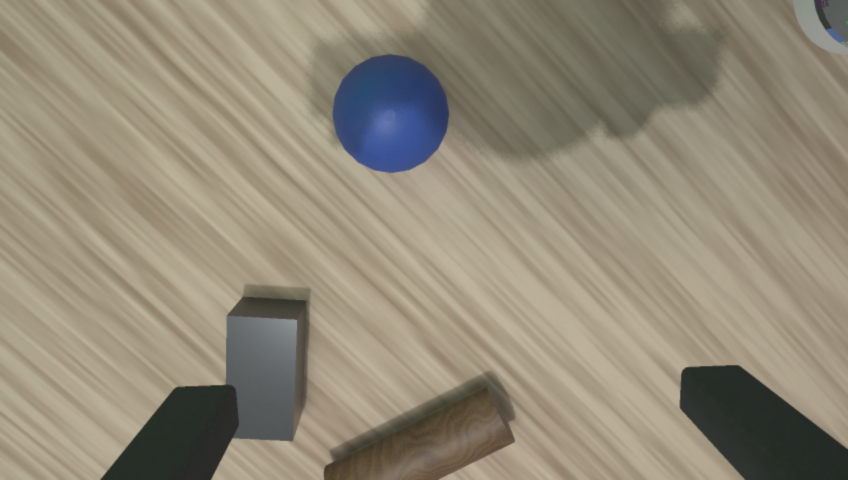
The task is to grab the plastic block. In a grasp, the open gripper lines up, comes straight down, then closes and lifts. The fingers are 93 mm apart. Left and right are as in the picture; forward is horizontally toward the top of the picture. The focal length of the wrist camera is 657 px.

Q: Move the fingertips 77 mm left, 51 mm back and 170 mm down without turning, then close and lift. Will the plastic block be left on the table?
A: No.

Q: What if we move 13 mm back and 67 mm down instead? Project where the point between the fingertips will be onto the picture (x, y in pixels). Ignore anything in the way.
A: [441, 342]

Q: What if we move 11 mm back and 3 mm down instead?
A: [458, 438]

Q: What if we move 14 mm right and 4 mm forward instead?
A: [525, 379]

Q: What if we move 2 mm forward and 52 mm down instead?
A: [445, 312]

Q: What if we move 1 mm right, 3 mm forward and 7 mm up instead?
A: [470, 399]

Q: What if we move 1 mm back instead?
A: [460, 401]
